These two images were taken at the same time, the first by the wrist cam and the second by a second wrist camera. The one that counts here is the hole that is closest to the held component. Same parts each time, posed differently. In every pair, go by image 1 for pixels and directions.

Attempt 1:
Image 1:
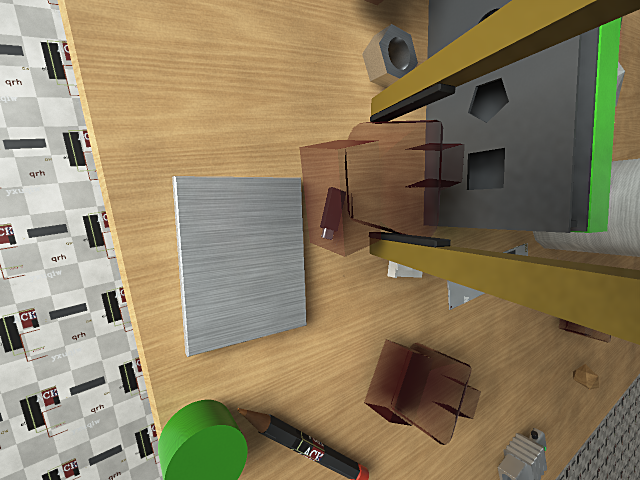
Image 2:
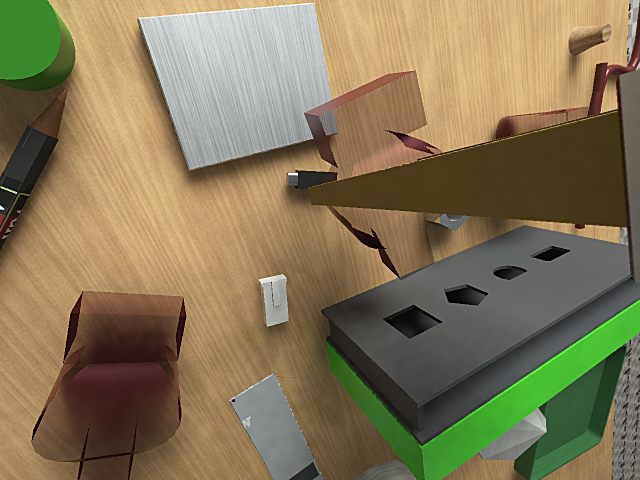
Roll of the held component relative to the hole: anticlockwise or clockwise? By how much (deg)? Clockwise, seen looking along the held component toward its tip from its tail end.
Clockwise, 11 degrees

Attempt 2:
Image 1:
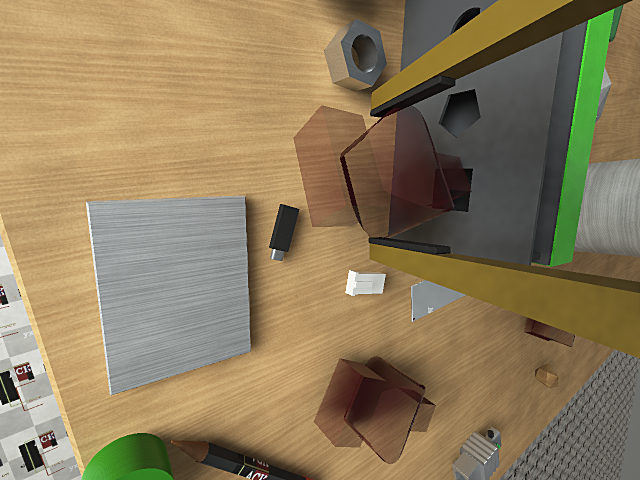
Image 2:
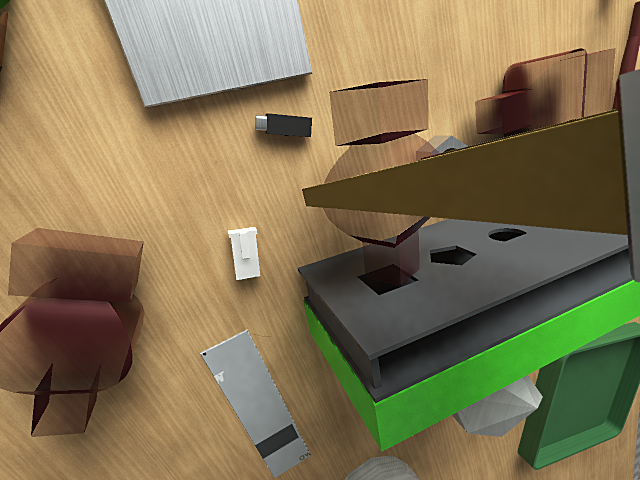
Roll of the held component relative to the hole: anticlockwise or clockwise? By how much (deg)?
Anticlockwise, 28 degrees

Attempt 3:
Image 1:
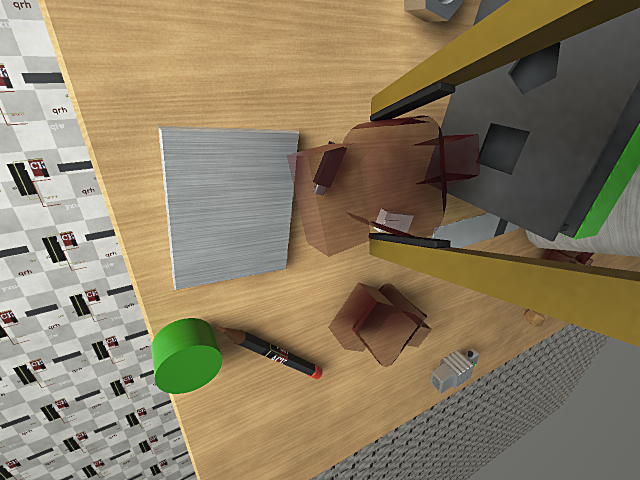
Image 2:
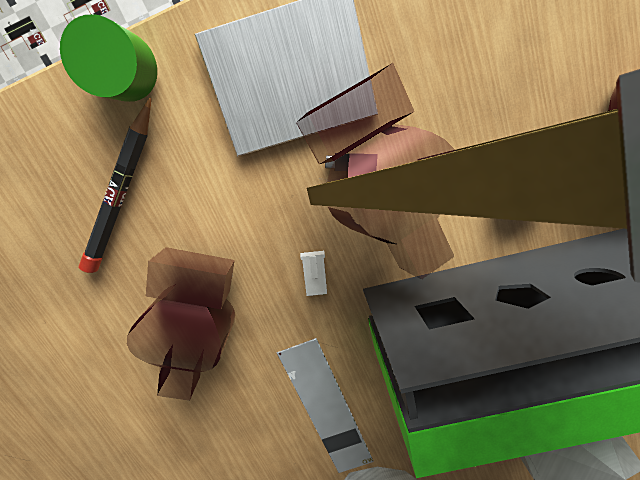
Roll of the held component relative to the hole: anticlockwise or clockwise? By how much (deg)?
Anticlockwise, 15 degrees

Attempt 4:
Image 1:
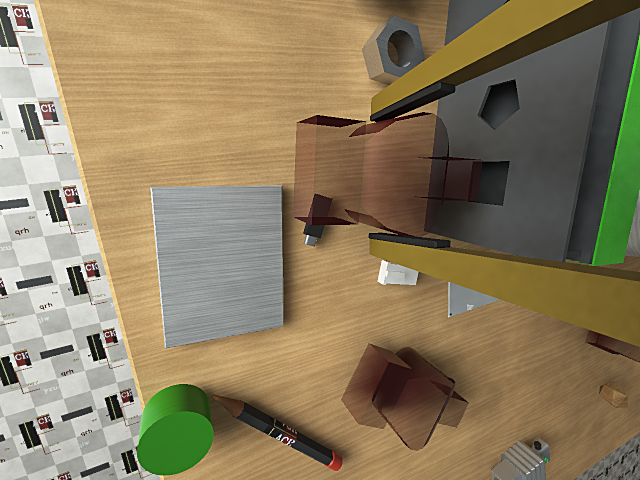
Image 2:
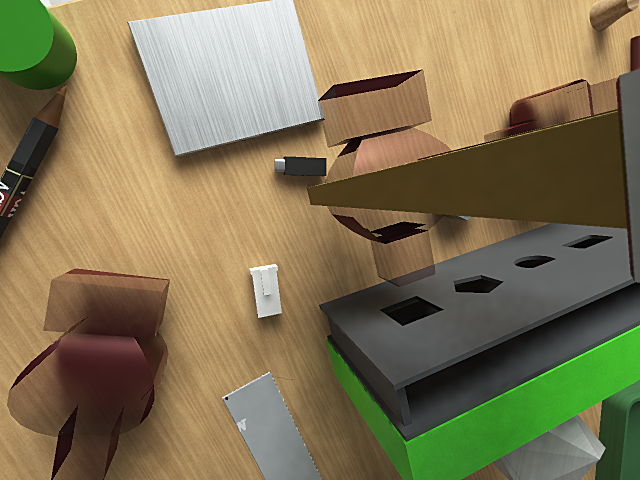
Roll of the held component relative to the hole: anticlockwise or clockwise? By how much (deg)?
0 degrees

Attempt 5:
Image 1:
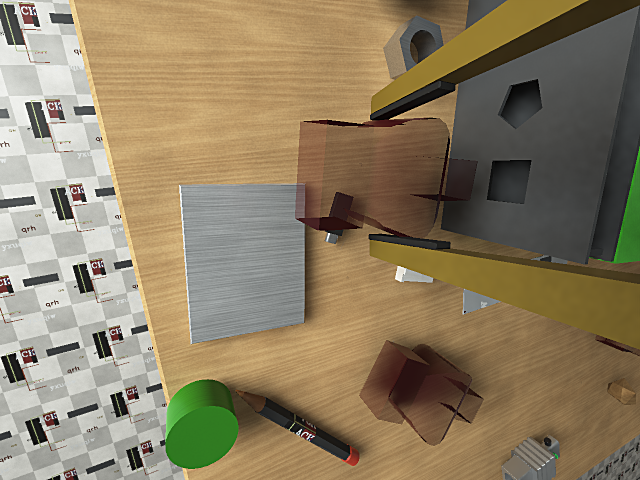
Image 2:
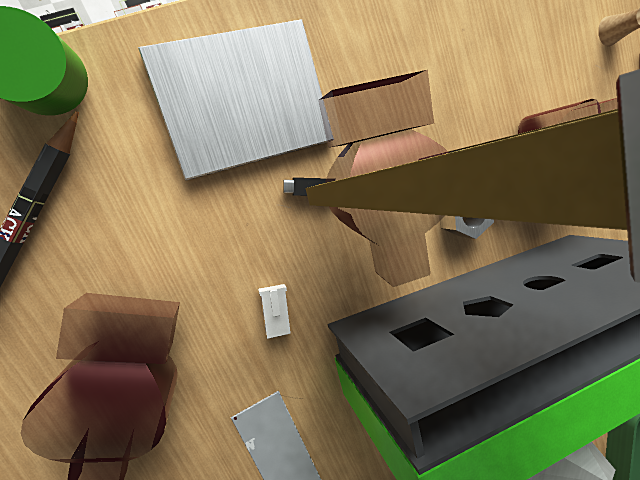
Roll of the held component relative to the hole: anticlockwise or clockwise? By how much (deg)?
Clockwise, 4 degrees

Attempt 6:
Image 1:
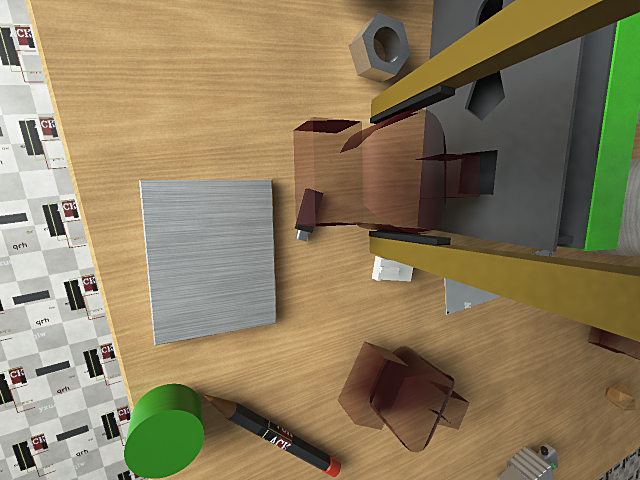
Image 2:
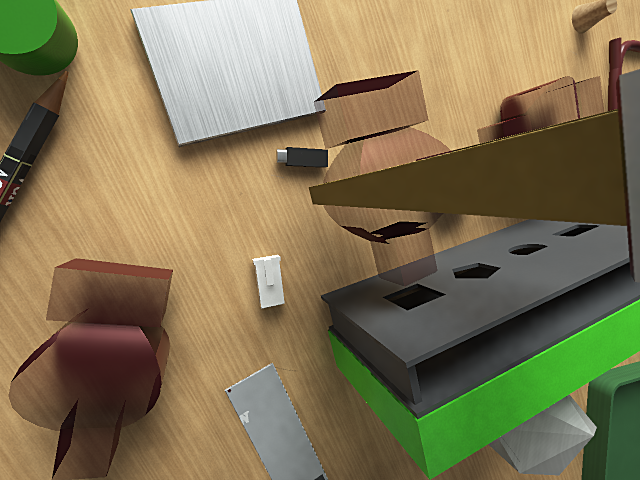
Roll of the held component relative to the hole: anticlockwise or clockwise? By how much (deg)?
Anticlockwise, 4 degrees
